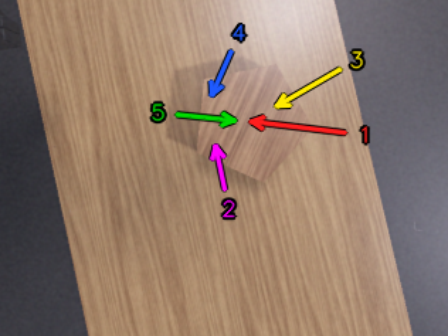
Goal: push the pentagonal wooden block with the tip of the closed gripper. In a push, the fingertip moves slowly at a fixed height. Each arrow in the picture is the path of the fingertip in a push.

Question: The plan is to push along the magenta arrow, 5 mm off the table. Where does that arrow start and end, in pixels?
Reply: From (224, 189) to (215, 146)

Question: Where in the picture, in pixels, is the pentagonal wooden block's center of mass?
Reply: (250, 121)

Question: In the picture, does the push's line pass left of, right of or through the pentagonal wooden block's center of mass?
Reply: Left of it

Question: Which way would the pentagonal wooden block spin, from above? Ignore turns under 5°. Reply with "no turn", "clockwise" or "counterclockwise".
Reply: clockwise
